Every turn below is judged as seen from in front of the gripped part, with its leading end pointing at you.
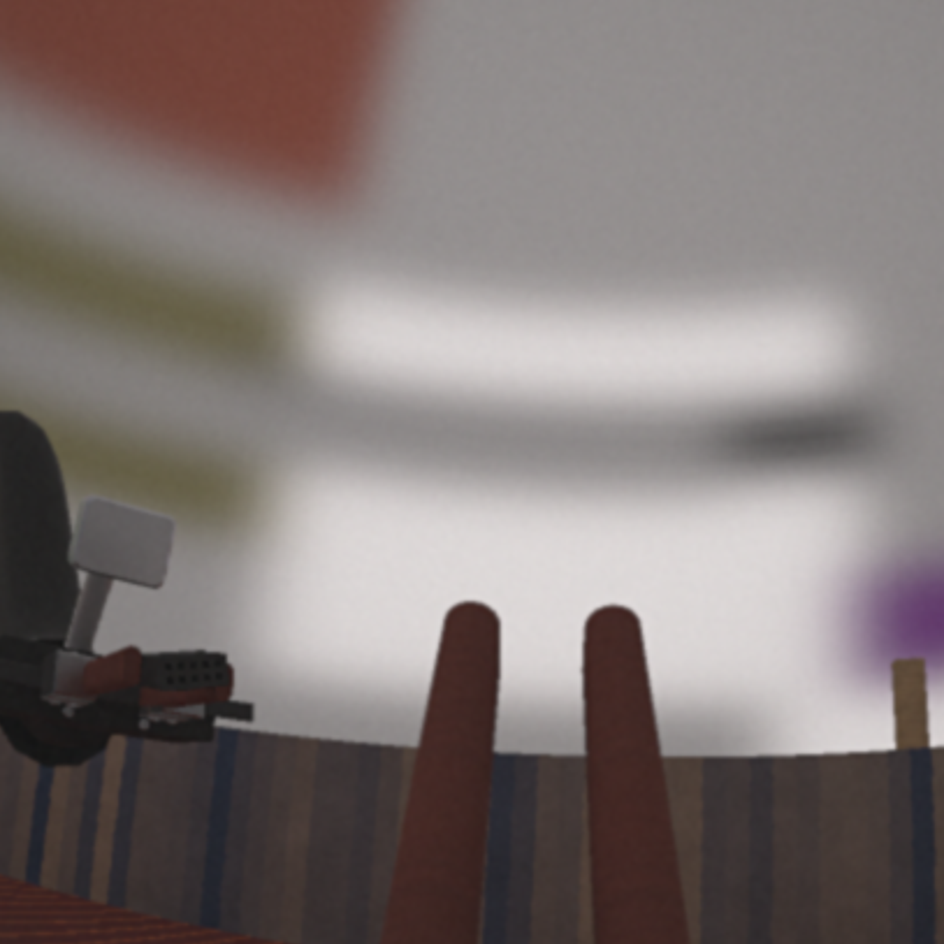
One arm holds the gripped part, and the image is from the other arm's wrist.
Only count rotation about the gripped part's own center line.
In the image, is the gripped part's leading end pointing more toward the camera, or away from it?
toward

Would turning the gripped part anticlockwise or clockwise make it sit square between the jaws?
clockwise

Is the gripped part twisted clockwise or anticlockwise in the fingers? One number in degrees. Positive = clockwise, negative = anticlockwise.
-13
